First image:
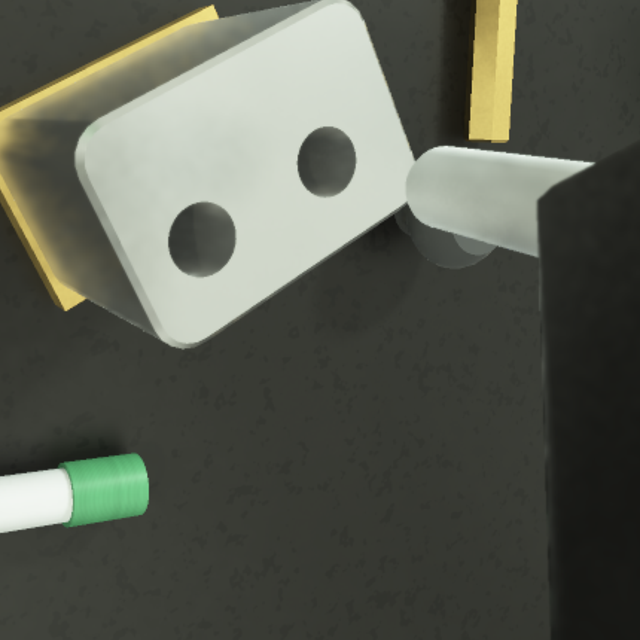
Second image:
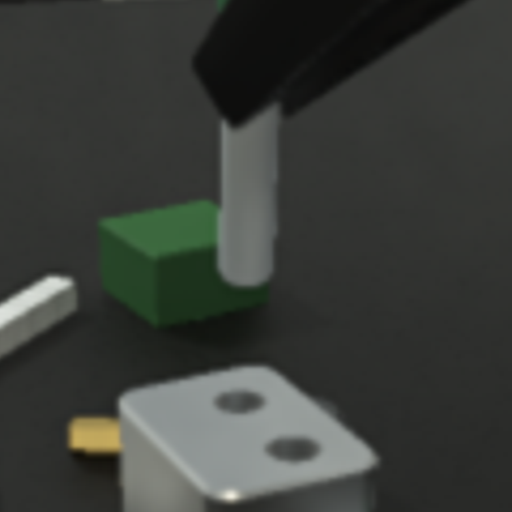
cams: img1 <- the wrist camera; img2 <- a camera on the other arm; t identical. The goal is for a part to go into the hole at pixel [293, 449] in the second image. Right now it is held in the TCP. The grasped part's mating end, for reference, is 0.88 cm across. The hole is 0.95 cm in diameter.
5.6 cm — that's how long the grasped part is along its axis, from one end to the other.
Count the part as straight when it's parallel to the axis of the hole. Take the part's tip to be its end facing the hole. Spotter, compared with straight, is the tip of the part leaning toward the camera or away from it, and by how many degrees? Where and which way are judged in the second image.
Away from the camera, 11°
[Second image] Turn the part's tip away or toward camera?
toward
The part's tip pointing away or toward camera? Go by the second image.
away
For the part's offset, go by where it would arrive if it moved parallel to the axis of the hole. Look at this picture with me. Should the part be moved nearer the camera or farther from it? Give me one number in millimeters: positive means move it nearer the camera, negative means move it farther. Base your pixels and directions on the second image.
+16 mm
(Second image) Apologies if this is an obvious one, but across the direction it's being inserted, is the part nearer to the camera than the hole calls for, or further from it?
further
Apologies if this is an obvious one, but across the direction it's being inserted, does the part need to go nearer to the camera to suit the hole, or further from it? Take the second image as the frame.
nearer
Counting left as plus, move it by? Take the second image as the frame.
-8 mm
